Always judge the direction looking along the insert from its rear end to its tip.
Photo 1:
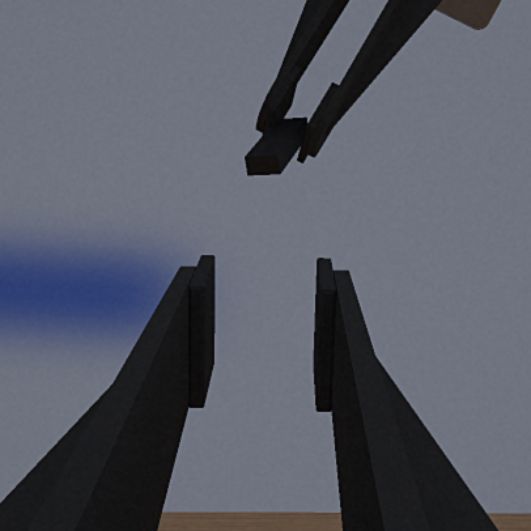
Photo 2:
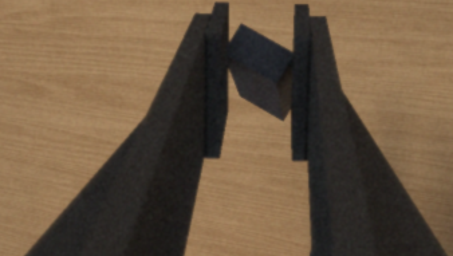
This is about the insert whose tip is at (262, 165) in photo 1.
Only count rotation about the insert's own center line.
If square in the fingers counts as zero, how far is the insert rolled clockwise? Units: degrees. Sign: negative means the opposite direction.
29
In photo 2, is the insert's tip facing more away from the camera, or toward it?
away
